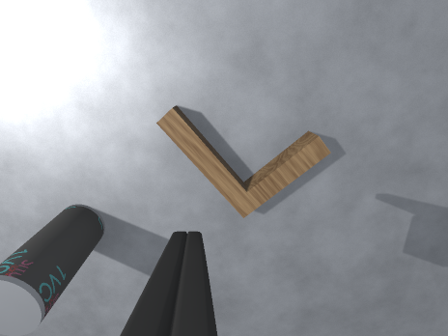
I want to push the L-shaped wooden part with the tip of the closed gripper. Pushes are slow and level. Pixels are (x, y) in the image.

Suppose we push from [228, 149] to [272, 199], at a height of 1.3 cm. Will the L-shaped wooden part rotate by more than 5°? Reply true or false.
false
